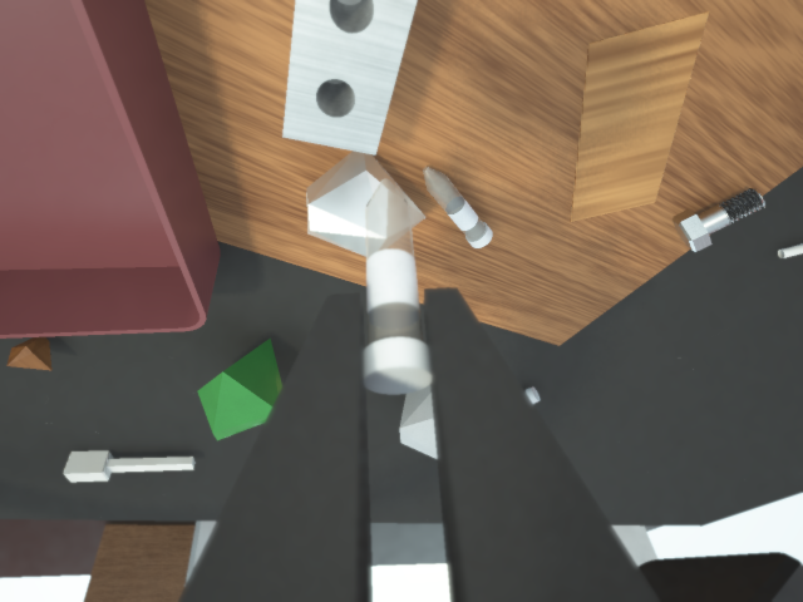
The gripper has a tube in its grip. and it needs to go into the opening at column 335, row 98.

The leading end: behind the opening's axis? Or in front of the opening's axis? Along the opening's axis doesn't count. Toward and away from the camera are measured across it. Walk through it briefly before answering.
Leading end at (385, 182), opening at (335, 98)
Gap along the axis ≈ 37.6 mm
Pushed straight in, it lands at (374, 108)
Its miss has a component of 12.2 px away from the viewer
Scale that way ≈ 3.35 px/mm
Offset = 12.2 / 3.35 = 3.6 mm
=> behind

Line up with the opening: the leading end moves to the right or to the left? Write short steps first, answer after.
Leading end at (385, 182), opening at (335, 98)
Gap along the axis ≈ 37.6 mm
Pushed straight in, it lands at (374, 108)
Its miss has a component of 37.9 px to the right
Scale that way ≈ 3.42 px/mm
Offset = 37.9 / 3.42 = 11.1 mm
=> left

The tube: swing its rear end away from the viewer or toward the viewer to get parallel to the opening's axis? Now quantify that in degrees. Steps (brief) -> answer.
Leading end at (385, 182)
50 mm back along its center line: (397, 373)
If it were straight, that would be at (411, 356)
The difference has a component of 18.3 px away from the viewer
At about 3.06 px/mm, that's 18.3 / 3.06 = 6.0 mm
Its rear end leans asin(6.0 / 50) = 7° that way, so its leading end points toward the viewer
=> toward, 7°

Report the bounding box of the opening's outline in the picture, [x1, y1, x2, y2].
[316, 79, 355, 117]

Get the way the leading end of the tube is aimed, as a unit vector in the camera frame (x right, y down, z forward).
[-0.06, -0.83, 0.56]
